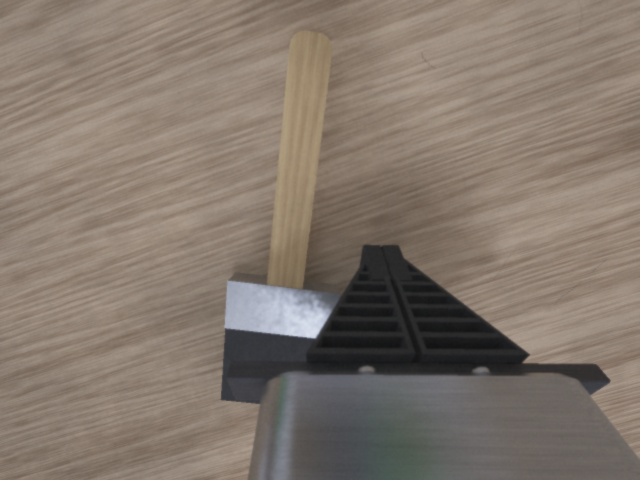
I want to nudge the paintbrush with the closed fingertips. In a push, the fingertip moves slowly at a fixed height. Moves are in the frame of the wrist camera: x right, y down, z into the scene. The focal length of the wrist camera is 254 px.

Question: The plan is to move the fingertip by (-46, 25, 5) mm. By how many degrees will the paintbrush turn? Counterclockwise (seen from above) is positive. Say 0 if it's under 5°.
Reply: -20
